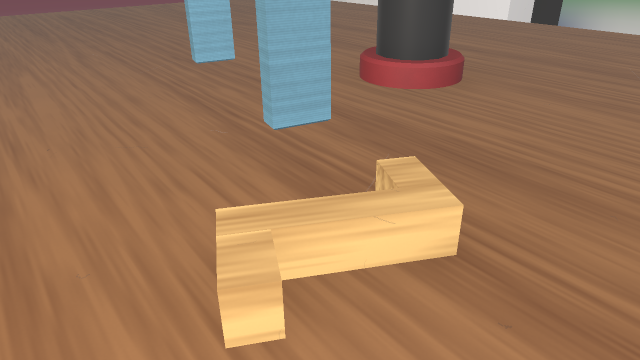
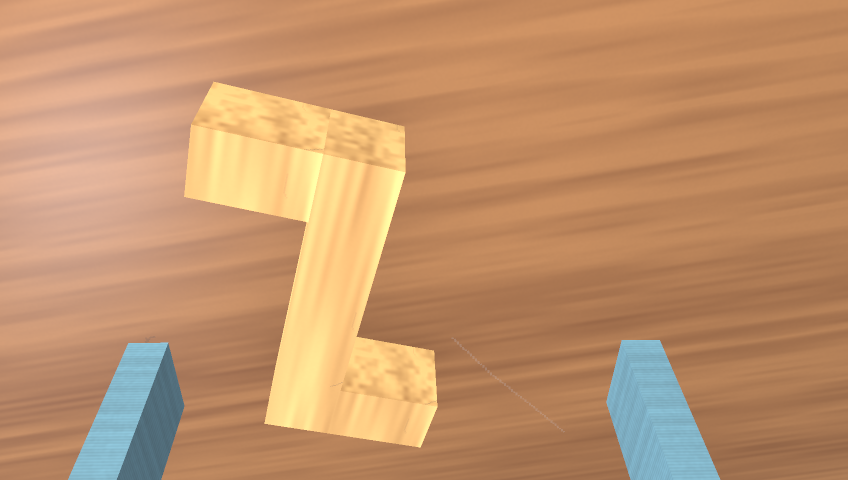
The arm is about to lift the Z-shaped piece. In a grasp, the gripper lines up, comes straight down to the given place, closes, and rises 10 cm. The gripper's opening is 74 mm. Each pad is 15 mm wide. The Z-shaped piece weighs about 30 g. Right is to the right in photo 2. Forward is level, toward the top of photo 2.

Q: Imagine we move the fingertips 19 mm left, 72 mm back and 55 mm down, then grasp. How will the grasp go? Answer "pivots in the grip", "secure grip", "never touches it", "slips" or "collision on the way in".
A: slips

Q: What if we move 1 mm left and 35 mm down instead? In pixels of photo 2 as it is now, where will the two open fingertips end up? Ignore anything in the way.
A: [216, 249] and [567, 248]

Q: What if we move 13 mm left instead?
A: [99, 374] and [537, 371]

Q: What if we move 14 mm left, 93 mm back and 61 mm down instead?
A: [241, 440] and [475, 438]
